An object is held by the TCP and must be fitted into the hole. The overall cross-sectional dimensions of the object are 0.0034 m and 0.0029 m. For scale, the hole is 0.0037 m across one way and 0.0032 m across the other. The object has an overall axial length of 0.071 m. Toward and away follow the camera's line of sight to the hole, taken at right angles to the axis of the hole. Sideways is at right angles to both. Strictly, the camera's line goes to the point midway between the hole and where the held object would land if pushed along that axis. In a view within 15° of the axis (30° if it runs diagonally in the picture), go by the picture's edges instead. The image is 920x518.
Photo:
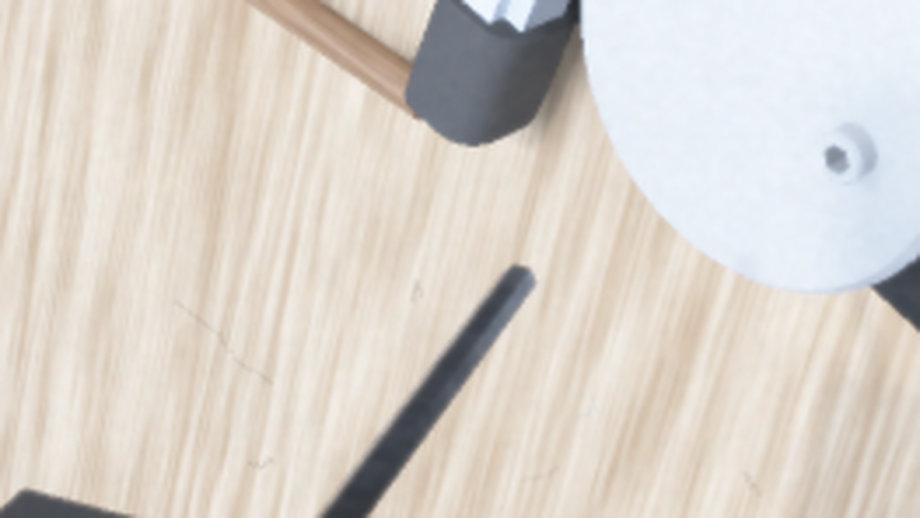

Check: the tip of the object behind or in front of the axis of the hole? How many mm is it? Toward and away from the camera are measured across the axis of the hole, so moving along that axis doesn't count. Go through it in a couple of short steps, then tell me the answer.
Tip at [519, 277], hole at [836, 159]
Gap along the axis ≈ 37.9 mm
Pushed straight in, it lands at [809, 117]
Its miss has a component of 2.5 px away from the viewer
Scale that way ≈ 6.63 px/mm
Offset = 2.5 / 6.63 = 0.4 mm
Answer: 0.4 mm behind

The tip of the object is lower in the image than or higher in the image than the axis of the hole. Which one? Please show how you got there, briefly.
Tip at [519, 277], hole at [836, 159]
Gap along the axis ≈ 37.9 mm
Pushed straight in, it lands at [809, 117]
Its miss has a component of 50.4 px toward the top of the picture
Scale that way ≈ 8.97 px/mm
Offset = 50.4 / 8.97 = 5.6 mm
Answer: Higher

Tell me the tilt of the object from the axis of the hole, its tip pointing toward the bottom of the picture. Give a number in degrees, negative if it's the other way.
-17

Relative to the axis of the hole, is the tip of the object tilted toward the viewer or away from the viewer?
Away

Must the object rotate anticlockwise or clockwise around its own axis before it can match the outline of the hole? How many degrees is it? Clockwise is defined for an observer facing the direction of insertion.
Unclear from this view: somewhere between 15° clockwise and 22° anticlockwise. A closer look or another angle would help.
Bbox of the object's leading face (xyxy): [501, 262, 537, 292]
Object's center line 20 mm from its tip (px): [417, 414]
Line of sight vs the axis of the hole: 48°
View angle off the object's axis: 39°
